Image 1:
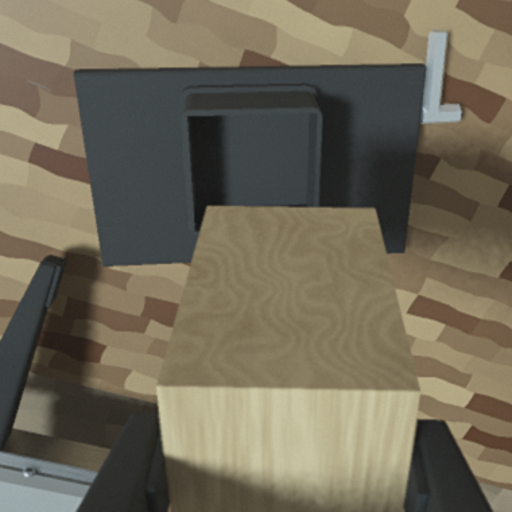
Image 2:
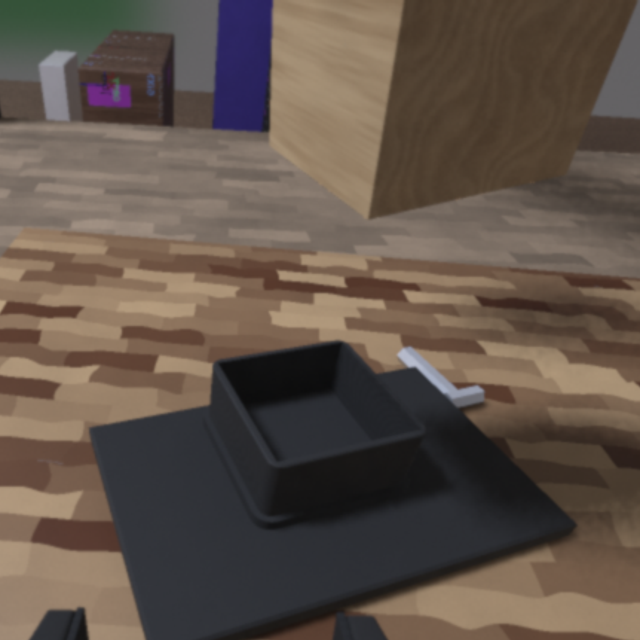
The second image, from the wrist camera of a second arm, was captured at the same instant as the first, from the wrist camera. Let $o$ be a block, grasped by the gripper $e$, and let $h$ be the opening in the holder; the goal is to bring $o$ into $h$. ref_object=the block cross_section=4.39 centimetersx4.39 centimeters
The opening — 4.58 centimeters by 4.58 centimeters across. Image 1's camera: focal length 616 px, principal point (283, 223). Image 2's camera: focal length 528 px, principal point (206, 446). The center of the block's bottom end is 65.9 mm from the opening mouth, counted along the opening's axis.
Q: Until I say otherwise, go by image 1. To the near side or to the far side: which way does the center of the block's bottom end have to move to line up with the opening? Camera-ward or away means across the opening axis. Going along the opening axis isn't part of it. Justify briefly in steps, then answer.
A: Image 1: tip at (289, 277), opening at (253, 174)
Image 2: tip at (404, 159), opening at (313, 394)
Let g be the gap along the axis, d the offset away from image 1's camera, and s the offset to the right in image 1
s ≈ 5.6 mm
In image 1 it looks 29.7 mm out along the axis: 0.4 g + 0.92 d - 0.03 s = 29.7
In image 2 it looks 53.2 mm out along the axis: 0.8 g - 0.43 d + 0.43 s = 53.2
Solving: g = 65.6 mm, d = 3.9 mm
=> near side

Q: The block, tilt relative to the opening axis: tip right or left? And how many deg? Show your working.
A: Tip at (289, 277)
50 mm back along its center line: (287, 410)
If it were straight, that would be at (316, 408)
The difference has a component of 28.7 px left
At about 4.83 px/mm, that's 28.7 / 4.83 = 5.9 mm
Its tail end leans asin(5.9 / 50) = 7° that way, so its tip points right
=> 7° right

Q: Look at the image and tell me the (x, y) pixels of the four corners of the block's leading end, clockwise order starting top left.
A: (207, 205), (375, 208), (363, 341), (214, 338)

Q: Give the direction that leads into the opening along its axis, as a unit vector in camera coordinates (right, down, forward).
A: [-0.10, -0.47, 0.88]

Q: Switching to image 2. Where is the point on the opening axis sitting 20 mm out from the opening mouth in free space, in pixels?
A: (327, 337)

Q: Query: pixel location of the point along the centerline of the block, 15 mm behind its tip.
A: (420, 76)

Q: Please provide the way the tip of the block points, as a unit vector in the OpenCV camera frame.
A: [0.06, 0.68, 0.73]

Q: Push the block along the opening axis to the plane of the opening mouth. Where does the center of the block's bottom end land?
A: (336, 396)

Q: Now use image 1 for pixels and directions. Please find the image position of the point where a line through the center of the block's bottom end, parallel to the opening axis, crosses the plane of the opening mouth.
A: (270, 181)

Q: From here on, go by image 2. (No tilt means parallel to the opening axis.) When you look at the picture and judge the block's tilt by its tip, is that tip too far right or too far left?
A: The tip is too far right.

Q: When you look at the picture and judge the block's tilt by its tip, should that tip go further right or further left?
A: The tip should go further left.
